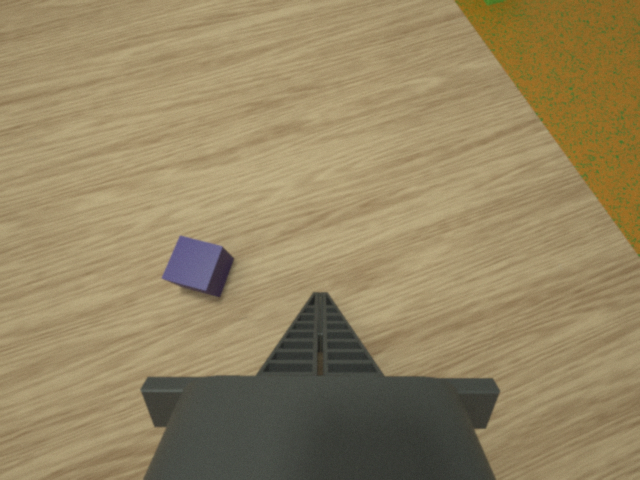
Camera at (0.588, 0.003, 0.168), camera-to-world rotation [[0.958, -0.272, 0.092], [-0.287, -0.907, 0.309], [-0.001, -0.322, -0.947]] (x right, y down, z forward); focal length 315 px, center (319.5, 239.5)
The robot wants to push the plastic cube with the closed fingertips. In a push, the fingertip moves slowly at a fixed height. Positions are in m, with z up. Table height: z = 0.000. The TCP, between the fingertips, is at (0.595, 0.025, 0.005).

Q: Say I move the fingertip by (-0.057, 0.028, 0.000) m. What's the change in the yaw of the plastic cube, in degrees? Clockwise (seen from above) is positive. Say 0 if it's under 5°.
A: 39
